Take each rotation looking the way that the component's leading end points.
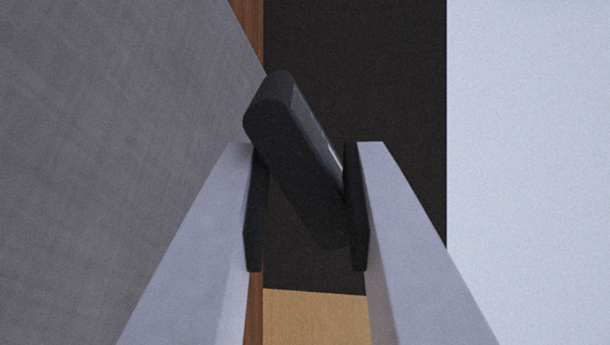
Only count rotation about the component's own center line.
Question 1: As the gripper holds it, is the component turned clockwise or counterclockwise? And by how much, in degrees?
30° counterclockwise
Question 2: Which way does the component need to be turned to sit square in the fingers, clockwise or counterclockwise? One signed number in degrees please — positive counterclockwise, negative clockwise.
-30
